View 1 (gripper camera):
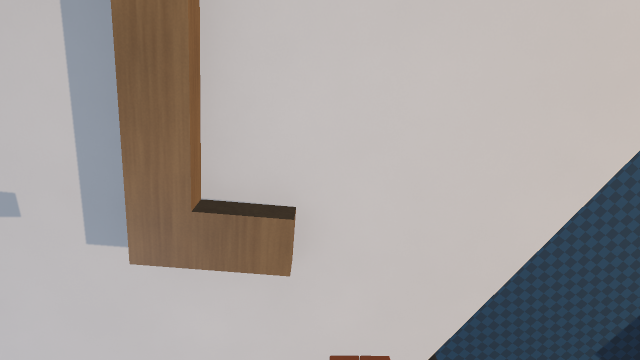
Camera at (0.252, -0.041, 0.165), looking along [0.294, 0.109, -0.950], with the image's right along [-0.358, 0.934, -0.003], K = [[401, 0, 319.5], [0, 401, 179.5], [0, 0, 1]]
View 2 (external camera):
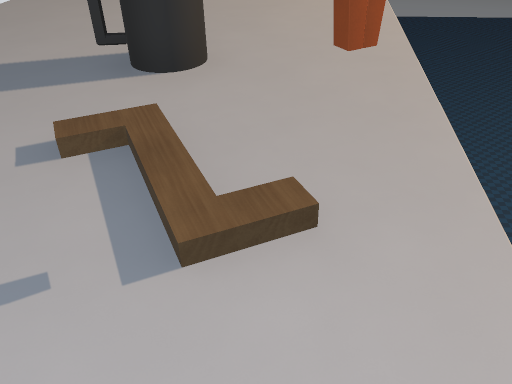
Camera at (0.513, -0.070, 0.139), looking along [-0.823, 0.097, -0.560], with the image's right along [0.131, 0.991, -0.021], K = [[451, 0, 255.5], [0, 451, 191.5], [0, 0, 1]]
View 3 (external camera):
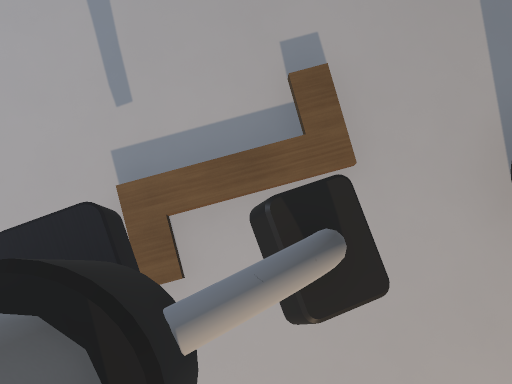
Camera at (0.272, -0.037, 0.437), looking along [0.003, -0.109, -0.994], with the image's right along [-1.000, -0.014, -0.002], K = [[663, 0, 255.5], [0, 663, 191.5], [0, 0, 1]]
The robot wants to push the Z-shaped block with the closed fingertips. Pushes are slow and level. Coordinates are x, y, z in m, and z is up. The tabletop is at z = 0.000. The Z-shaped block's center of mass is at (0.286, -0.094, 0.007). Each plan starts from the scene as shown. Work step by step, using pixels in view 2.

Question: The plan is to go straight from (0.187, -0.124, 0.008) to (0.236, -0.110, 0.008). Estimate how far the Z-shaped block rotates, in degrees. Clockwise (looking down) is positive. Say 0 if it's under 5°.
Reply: Center of mass: (166, 166)
Path: (130, 101) to (144, 129)
Looking along the push, its line passes 0.001 m right of the center of mass.
That leaves almost no lever to turn it.
Answer: 0

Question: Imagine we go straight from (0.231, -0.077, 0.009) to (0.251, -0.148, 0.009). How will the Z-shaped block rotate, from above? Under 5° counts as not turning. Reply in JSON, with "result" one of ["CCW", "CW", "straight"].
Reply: Center of mass: (166, 166)
Path: (195, 120) to (80, 143)
Looking along the push, its line passes 0.048 m right of the center of mass.
Pushing on the right turns it counterclockwise.
Answer: {"result": "CCW"}

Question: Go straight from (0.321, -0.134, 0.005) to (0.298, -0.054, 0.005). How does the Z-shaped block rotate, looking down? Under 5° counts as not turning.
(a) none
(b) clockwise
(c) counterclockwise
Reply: Center of mass: (166, 166)
Path: (84, 212) to (238, 175)
Looking along the push, its line passes 0.023 m right of the center of mass.
Pushing on the right turns it counterclockwise.
Answer: c
